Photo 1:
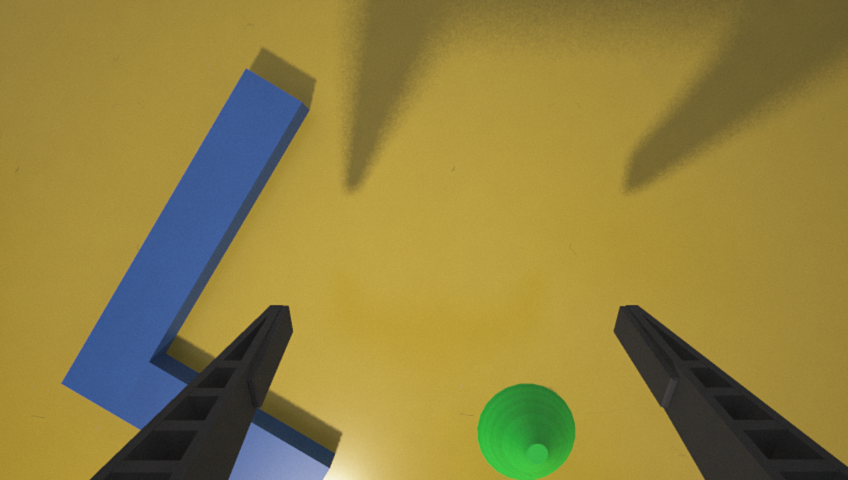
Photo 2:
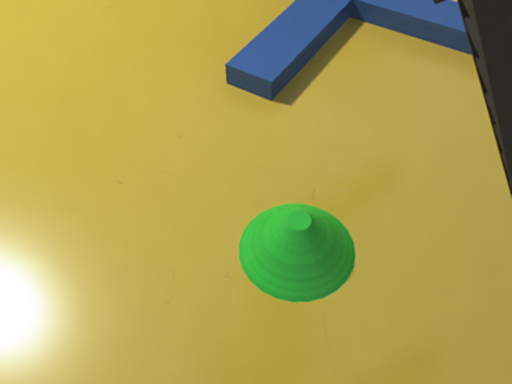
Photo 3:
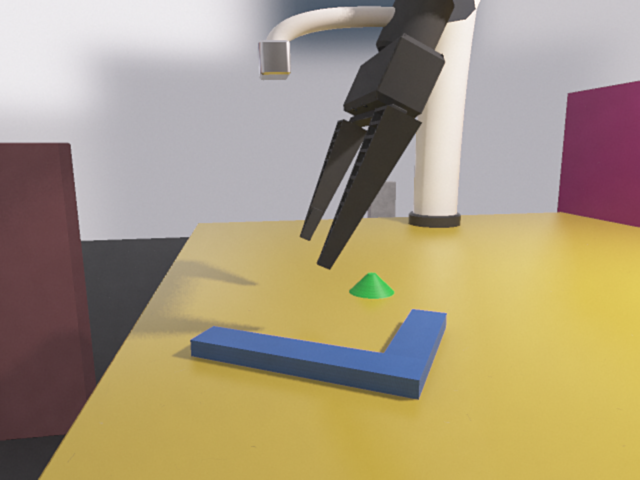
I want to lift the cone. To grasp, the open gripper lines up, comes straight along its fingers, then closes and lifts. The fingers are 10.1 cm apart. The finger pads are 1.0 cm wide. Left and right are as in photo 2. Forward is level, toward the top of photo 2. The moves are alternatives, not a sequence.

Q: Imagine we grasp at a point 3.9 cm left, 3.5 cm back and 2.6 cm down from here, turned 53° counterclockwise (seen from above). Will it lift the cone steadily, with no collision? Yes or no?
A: No

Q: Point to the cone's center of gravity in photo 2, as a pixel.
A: (297, 240)

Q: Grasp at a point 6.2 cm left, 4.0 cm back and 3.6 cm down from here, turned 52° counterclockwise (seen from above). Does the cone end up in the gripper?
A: No

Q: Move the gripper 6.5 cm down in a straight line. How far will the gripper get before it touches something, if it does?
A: About 4.7 cm
